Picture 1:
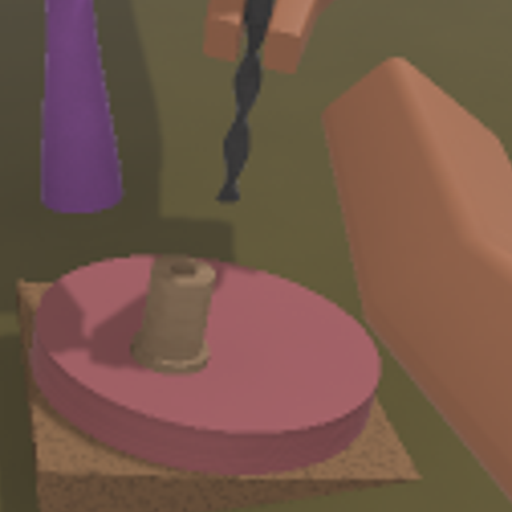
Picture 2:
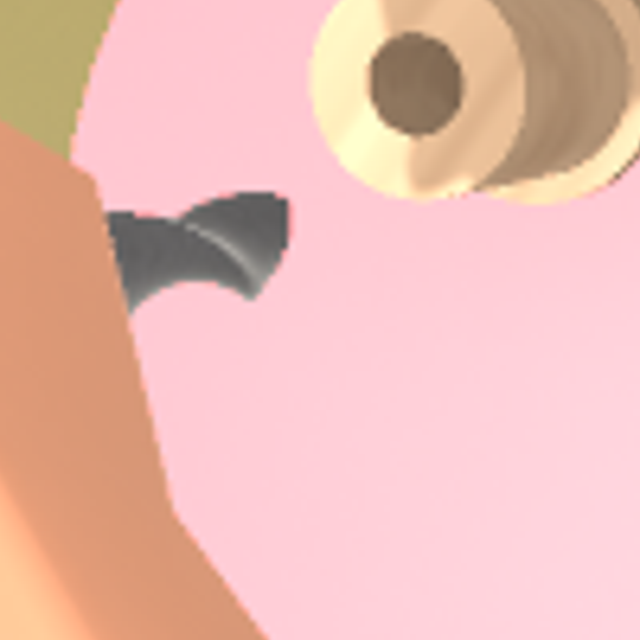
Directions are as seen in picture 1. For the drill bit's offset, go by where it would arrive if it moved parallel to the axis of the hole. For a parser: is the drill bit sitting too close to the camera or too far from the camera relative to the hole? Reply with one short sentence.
It is too far from the camera.
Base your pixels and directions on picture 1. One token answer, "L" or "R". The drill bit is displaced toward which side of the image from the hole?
R
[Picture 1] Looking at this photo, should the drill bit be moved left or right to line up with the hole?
It should be moved left.
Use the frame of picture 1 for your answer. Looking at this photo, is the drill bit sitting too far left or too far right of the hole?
It's sitting too far right.
